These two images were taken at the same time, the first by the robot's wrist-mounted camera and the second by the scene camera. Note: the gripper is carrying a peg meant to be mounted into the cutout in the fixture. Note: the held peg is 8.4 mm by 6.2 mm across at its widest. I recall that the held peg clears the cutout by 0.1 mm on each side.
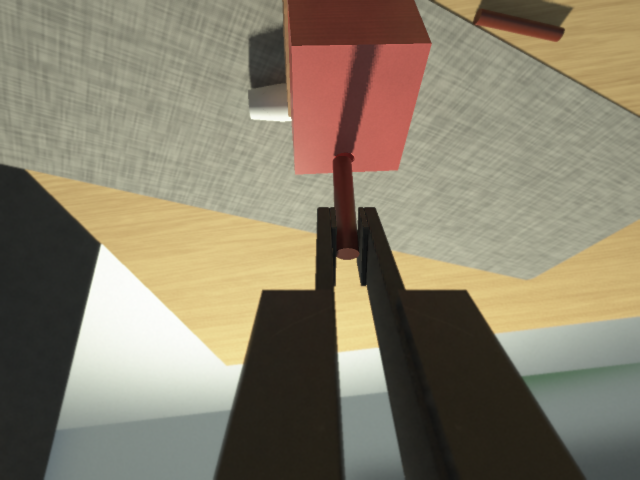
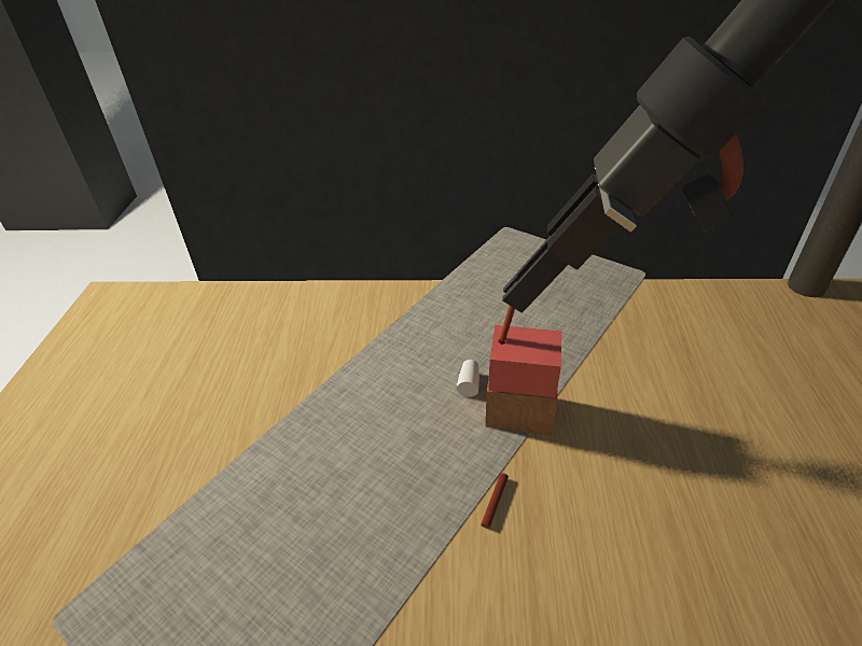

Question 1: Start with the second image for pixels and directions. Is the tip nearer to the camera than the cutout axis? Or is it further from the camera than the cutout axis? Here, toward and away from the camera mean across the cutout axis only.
Further
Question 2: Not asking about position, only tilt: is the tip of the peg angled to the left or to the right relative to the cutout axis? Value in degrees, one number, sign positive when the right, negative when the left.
-10
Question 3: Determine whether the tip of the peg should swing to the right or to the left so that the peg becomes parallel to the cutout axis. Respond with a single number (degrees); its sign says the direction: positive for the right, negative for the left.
10
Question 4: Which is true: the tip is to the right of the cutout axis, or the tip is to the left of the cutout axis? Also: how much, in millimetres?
0.0 mm
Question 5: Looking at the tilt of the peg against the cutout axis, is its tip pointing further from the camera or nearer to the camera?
Nearer
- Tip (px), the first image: [342, 161]
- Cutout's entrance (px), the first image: [344, 158]
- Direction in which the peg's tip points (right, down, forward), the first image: [0.00, -0.72, 0.70]
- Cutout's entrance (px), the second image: [502, 341]
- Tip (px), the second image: [502, 338]
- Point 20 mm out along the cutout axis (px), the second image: [503, 324]
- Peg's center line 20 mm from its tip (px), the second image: [507, 321]
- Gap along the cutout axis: 1.8 mm
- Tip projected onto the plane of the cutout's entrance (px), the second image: [502, 340]
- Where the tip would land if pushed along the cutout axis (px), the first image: [341, 158]
